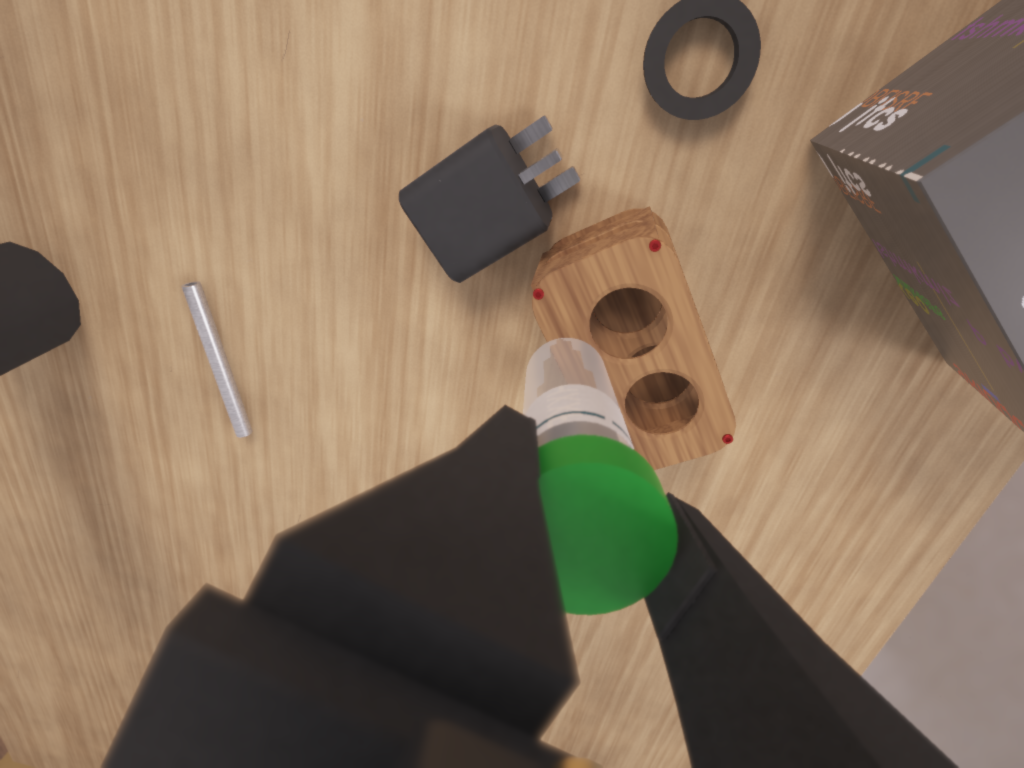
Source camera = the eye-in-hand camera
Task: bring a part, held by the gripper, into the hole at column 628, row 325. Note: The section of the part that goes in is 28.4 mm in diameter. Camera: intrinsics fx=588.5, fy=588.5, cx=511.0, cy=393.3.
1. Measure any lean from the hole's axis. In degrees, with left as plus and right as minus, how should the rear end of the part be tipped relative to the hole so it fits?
+6°

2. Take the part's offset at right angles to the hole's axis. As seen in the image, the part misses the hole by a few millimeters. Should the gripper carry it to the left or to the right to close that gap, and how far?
To the right, 21.7 mm

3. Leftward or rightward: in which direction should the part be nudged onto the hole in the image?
Rightward

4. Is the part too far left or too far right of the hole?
left

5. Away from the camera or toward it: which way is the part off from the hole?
away

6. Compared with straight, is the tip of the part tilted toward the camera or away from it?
The tip is tilted 9° away from the camera.
